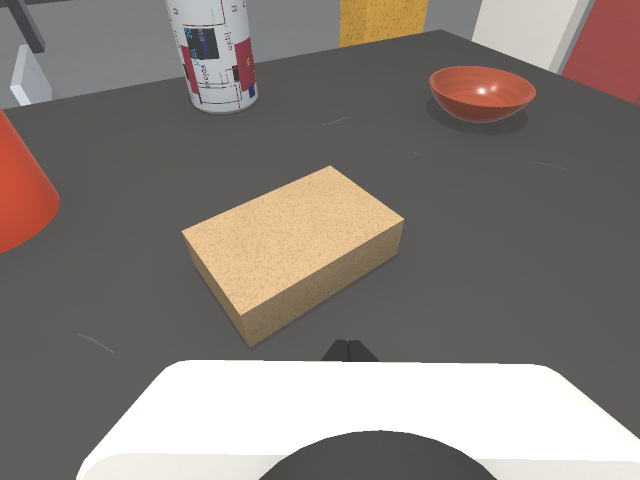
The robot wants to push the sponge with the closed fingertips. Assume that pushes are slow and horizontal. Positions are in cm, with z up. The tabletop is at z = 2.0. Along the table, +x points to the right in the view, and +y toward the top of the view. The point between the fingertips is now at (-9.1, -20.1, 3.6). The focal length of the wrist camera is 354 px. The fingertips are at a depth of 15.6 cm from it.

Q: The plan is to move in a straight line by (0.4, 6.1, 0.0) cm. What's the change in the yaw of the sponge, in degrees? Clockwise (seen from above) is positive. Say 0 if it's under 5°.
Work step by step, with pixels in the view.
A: The push goes from (347, 345) to (348, 245).
In the view, it goes mostly up.
The center of mass is at (296, 243).
The push's line passes right of the center of mass.
Pushing up, right of the center of mass, turns it counterclockwise.
Answer: -16

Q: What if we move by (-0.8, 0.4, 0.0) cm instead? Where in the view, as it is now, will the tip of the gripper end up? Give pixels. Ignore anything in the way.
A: (328, 336)

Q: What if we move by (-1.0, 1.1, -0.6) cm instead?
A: (325, 330)

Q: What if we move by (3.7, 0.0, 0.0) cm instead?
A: (431, 344)

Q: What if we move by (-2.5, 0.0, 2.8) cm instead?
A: (285, 309)
